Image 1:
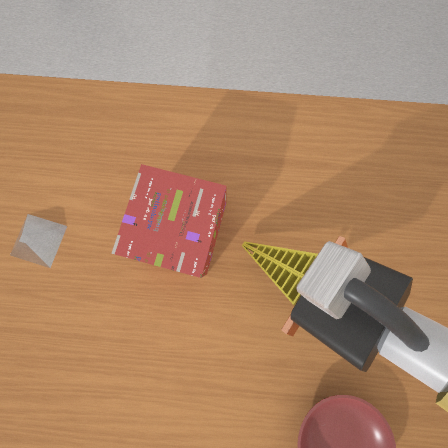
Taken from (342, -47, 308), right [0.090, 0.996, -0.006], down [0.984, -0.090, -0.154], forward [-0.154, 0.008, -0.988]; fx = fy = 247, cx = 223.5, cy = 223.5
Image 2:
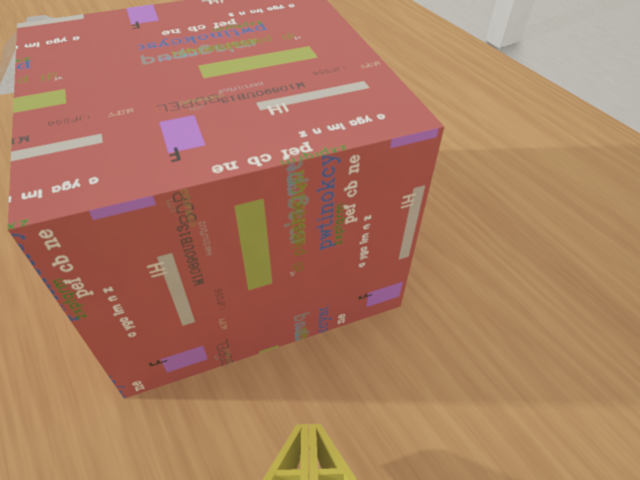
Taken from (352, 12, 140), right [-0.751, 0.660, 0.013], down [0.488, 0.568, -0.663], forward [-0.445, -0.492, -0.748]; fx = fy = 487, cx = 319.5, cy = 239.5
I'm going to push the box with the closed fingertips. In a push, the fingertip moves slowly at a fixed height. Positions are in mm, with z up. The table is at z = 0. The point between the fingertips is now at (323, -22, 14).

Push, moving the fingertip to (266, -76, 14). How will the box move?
It slides, and turns counterclockwise by about 30° (seen from above).

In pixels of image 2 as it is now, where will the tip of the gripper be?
(331, 217)

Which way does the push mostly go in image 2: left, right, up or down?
up

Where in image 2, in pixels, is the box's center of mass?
(223, 175)
